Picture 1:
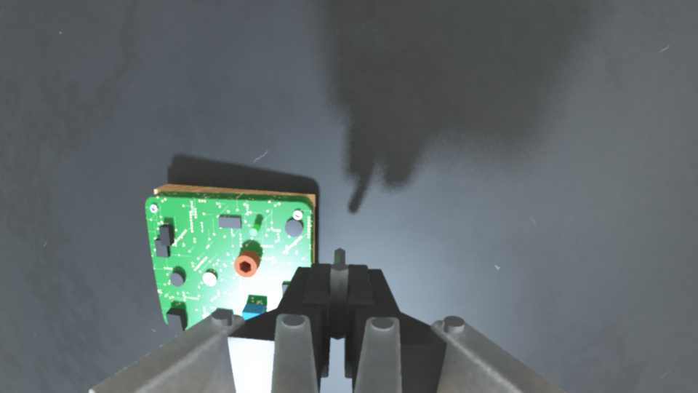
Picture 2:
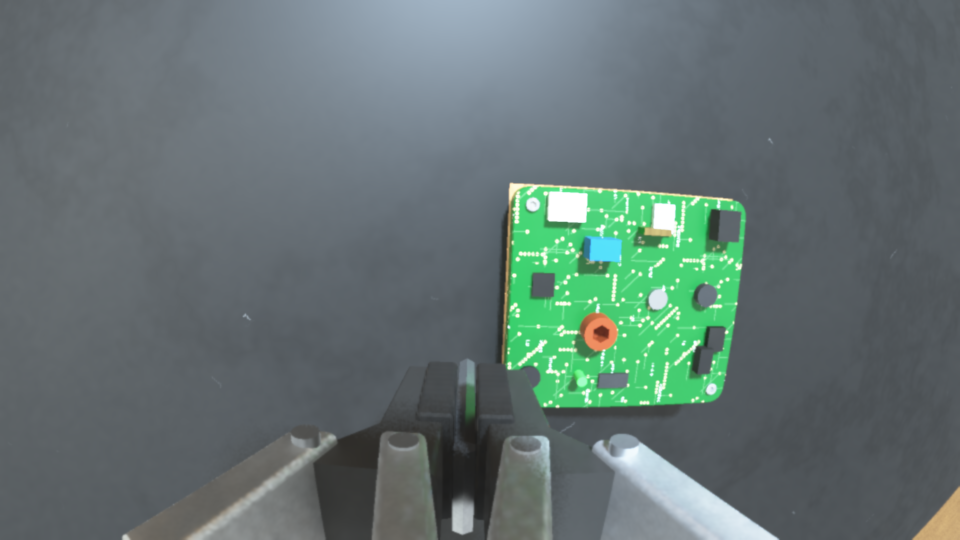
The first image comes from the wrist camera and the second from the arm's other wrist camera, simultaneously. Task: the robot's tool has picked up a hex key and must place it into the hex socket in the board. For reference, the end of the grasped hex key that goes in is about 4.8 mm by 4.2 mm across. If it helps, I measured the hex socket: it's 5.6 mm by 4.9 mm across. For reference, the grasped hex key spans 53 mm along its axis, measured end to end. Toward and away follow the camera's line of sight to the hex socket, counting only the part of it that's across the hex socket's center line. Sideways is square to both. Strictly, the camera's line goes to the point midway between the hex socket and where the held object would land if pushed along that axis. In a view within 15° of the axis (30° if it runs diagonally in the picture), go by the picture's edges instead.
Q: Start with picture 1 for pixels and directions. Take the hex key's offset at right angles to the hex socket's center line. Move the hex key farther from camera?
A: Yes
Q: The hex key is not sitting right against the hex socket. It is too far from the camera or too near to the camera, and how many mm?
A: Too near to the camera, by 21.8 mm.
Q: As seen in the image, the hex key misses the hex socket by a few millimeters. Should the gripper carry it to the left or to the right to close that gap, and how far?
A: To the left, 34.4 mm
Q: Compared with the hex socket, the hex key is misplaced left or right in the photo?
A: Right
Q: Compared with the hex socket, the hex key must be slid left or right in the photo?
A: Left
